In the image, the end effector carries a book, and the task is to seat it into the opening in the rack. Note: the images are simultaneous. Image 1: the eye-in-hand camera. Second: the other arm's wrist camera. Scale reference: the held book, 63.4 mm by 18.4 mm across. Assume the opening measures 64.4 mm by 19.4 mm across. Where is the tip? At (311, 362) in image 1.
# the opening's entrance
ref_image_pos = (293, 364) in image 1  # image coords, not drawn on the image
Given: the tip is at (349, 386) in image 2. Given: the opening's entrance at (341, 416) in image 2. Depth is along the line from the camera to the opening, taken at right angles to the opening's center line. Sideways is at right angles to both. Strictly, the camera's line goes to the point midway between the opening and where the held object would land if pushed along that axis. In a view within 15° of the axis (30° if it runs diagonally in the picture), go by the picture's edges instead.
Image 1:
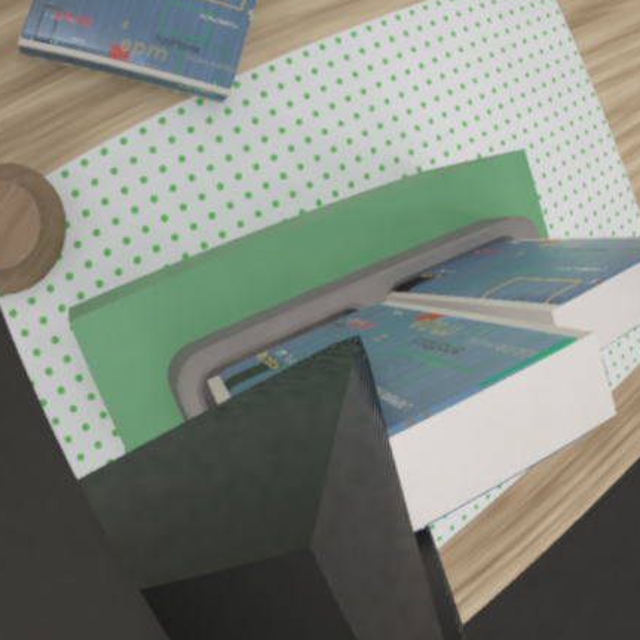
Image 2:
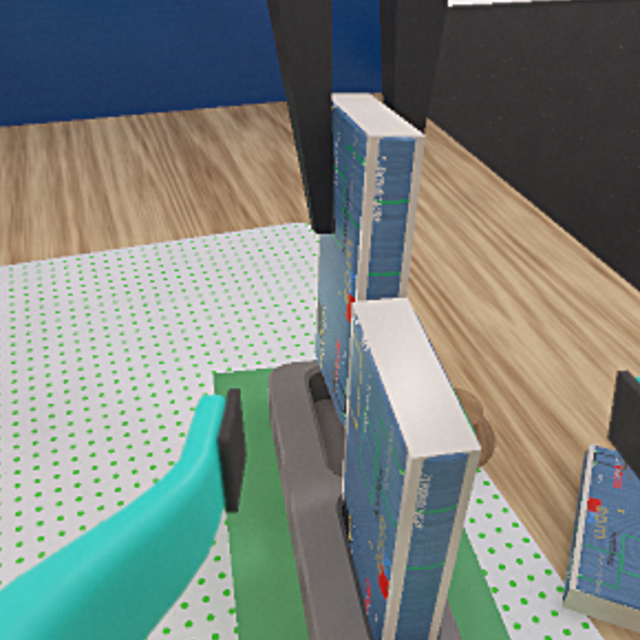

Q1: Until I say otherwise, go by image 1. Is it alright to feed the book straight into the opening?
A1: No. Swing the book's tail end 3° toward the top of the picture and 8° further from the camera, pivoting on its tip. Shift the book 0.25 cm toward the bottom of the picture and 0.12 cm further from the camera. Then slide it straight in.
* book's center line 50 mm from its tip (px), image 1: (359, 392)
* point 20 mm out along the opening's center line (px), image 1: (316, 373)
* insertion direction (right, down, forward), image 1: [-0.51, -0.10, 0.86]
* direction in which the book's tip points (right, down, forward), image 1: [-0.37, -0.11, 0.92]
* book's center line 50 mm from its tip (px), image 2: (358, 270)
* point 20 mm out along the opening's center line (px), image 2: (343, 379)
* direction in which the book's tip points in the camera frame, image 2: [-0.05, 0.85, 0.53]
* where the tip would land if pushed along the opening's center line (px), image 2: (347, 416)
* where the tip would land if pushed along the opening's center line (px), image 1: (293, 356)
